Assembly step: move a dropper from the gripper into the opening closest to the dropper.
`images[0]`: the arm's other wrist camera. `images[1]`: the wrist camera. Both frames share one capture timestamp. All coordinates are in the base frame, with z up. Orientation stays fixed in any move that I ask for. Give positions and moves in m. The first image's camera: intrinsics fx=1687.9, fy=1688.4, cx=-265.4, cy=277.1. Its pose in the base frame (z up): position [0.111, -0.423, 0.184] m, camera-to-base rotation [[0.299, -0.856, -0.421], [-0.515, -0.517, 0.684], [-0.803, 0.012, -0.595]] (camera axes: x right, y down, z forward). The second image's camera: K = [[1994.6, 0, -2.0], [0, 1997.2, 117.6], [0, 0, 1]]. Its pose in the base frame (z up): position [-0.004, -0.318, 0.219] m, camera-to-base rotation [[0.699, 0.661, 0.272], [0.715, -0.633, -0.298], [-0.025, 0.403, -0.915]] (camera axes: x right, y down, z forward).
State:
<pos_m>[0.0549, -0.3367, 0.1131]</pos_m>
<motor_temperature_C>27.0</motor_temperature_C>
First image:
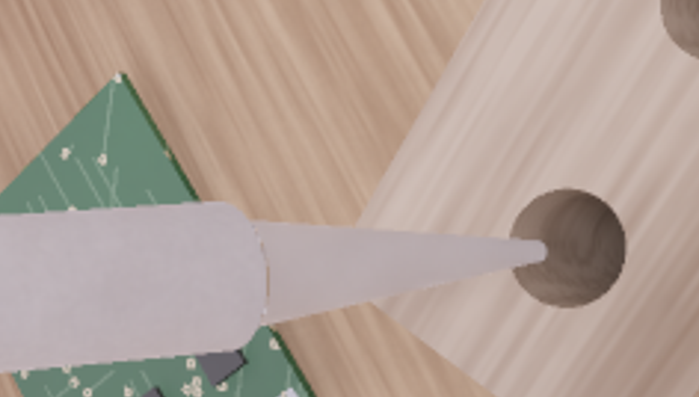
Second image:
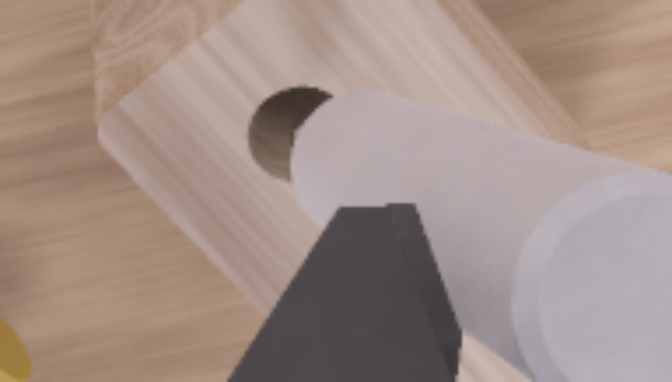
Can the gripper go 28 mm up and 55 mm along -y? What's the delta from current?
[0.0000, -0.0550, 0.0280]
